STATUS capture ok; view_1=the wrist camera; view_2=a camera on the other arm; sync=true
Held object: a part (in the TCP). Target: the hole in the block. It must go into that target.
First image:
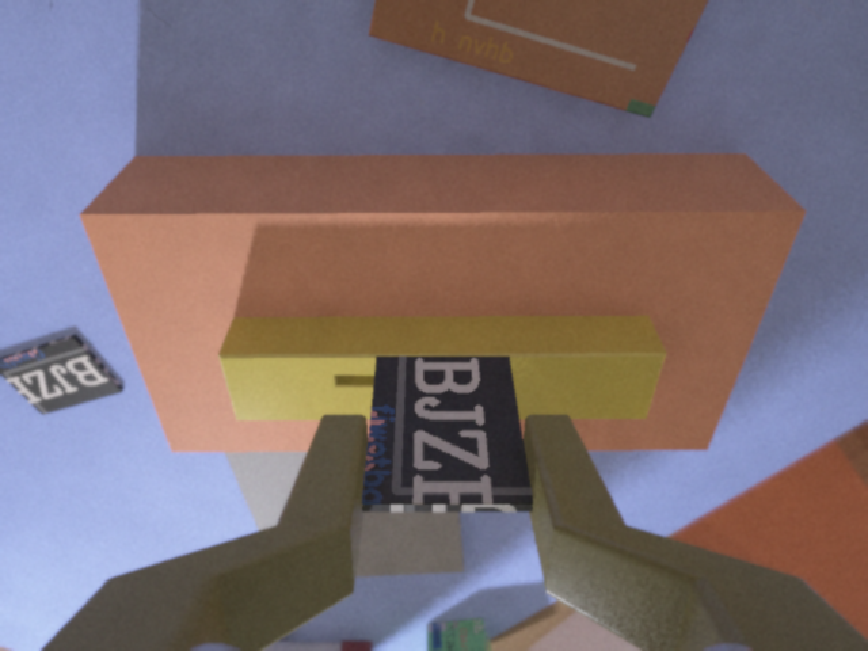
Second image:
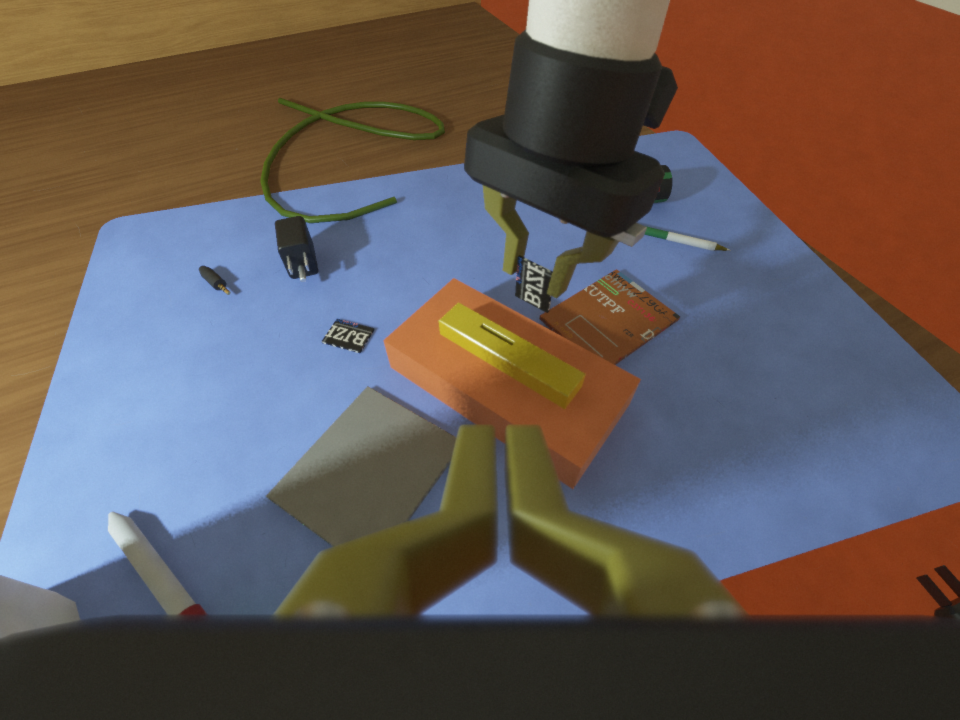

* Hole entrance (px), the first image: (391, 380)
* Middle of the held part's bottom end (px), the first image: (442, 359)
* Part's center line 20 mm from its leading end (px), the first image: (445, 443)
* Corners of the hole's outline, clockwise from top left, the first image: (334, 375), (447, 375), (447, 385), (336, 386)
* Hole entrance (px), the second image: (497, 334)
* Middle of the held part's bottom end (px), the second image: (531, 303)
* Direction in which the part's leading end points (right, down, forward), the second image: [0.00, 0.59, 0.80]
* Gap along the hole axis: 17.2 mm
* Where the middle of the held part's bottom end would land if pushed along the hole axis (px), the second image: (529, 322)
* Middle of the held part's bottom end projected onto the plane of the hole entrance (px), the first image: (440, 304)

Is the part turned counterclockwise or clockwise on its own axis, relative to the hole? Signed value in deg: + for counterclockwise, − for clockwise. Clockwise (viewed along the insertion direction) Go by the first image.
0

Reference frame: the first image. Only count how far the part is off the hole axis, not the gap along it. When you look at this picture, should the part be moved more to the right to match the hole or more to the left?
left

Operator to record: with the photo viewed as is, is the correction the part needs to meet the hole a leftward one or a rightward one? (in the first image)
Leftward

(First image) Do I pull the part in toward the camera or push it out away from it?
Push it out away from the camera, 21.3 mm.

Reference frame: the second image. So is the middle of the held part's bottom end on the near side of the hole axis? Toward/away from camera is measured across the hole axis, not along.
No

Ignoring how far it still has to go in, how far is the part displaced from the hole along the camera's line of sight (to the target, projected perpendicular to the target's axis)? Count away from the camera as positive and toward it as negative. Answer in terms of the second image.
+12.1 mm
